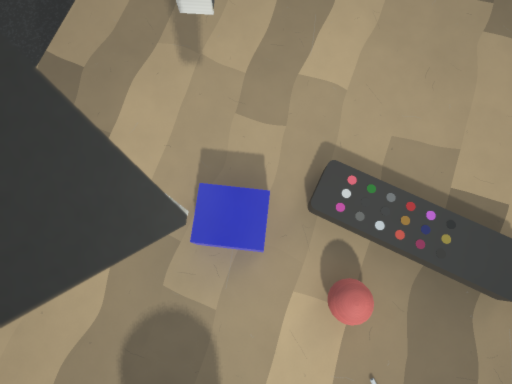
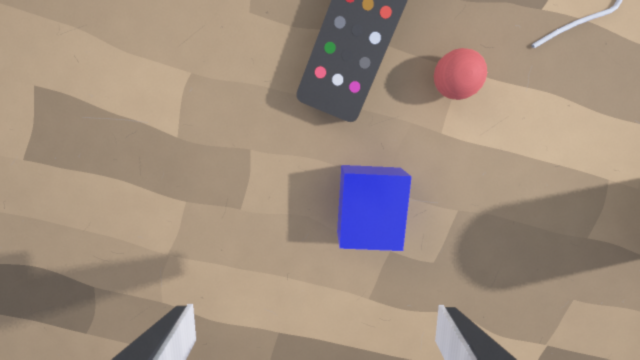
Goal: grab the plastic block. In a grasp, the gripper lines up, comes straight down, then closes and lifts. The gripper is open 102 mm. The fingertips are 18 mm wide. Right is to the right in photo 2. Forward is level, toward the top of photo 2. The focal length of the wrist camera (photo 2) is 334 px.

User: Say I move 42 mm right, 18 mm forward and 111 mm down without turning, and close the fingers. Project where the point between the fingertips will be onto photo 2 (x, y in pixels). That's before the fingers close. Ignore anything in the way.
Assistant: (373, 202)

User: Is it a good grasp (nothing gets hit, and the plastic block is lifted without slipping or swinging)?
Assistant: Yes.
